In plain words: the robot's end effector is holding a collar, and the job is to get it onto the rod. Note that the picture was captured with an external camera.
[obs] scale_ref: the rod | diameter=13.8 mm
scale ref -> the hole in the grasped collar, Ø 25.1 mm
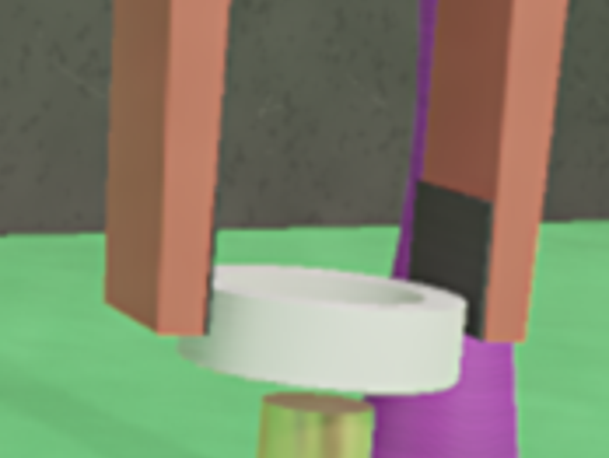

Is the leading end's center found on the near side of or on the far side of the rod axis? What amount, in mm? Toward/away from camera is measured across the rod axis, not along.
Hard to tell from this view: probably between 4.0 mm to the near side and 6.0 mm to the far side. I'd look again from closer, or from another side.
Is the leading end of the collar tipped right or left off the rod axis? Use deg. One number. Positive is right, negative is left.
-1
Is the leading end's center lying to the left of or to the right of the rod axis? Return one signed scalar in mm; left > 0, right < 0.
0.6
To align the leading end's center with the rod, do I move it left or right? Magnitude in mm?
Right, 0.6 mm
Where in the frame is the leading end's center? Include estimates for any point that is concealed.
(315, 365)
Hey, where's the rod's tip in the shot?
(317, 402)
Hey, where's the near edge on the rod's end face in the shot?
(316, 413)
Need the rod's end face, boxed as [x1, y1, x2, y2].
[260, 391, 373, 414]
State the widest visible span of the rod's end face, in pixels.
113 px
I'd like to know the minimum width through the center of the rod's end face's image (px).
20 px
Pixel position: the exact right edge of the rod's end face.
(373, 407)
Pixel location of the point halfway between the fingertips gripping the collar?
(312, 322)
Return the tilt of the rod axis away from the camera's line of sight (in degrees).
80°
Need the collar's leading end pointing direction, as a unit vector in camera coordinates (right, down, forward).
[-0.10, 0.99, 0.04]
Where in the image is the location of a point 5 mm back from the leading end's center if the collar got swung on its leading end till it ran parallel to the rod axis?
(319, 324)
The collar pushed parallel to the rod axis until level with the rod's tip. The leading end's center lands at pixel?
(312, 400)
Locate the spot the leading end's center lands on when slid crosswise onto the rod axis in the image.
(320, 367)
